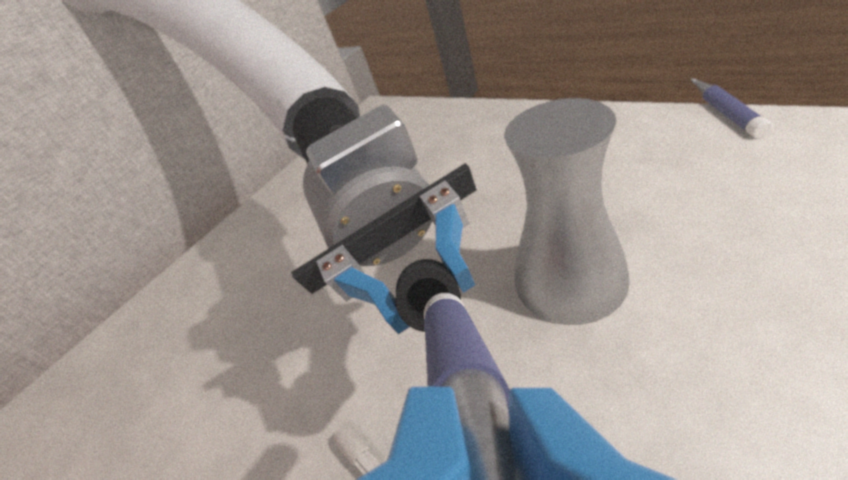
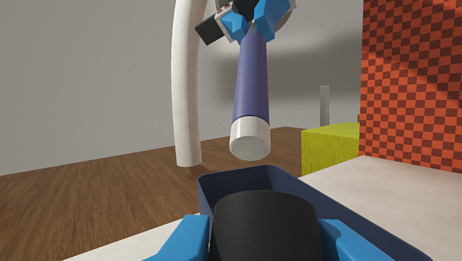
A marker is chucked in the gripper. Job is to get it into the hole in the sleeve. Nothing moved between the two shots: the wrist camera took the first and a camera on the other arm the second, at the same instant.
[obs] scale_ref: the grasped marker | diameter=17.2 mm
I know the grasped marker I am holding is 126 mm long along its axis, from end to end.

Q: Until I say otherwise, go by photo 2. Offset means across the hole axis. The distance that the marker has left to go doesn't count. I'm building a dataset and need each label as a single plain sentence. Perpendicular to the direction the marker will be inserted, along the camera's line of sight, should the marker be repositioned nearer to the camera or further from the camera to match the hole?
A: It should be repositioned nearer to the camera.
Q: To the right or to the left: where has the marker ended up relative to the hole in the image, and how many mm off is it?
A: To the left, 5 mm
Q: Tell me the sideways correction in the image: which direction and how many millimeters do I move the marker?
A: Right, 5 mm
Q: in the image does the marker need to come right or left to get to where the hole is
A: right
